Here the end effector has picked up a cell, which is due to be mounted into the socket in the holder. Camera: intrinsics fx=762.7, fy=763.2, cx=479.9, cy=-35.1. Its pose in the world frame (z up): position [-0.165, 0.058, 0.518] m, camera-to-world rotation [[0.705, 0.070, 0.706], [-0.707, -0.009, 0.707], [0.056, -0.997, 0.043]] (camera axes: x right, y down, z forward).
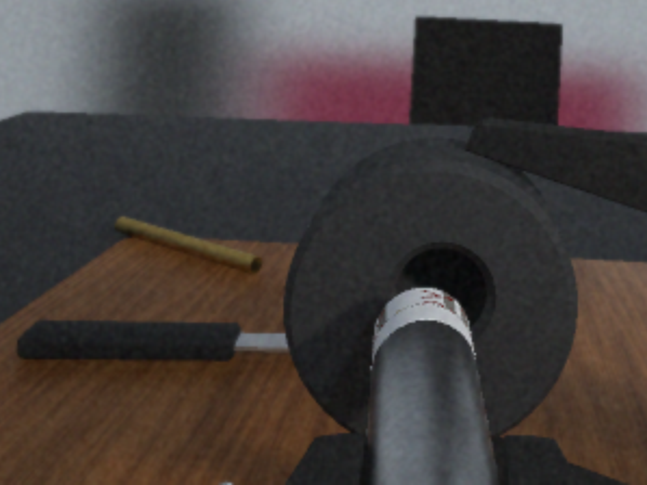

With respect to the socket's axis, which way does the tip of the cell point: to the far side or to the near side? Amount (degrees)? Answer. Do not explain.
0 degrees
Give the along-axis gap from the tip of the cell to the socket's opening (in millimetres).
10.8 mm
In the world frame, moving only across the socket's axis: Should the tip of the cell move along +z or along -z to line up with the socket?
+z
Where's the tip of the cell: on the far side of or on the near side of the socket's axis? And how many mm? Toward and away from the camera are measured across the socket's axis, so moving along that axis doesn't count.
Far side, 2.6 mm
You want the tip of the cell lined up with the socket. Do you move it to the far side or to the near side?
Near side
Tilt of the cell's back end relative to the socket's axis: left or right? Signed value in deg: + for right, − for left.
4
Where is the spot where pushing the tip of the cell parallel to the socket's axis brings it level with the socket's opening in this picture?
(423, 309)
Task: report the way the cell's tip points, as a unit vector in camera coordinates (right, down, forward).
[-0.11, 0.00, 0.99]
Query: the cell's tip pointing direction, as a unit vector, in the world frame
[0.63, 0.78, 0.04]
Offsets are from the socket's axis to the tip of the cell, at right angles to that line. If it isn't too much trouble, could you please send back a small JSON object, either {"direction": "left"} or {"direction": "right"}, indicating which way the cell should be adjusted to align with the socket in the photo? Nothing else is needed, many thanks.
{"direction": "right"}
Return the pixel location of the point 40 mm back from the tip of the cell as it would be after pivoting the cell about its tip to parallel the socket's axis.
(410, 472)
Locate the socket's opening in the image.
(440, 297)
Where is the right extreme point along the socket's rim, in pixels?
(486, 299)
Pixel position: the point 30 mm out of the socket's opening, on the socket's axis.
(438, 374)
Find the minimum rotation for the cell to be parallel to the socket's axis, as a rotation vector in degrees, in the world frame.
[0, 0, -4]
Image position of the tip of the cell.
(421, 334)
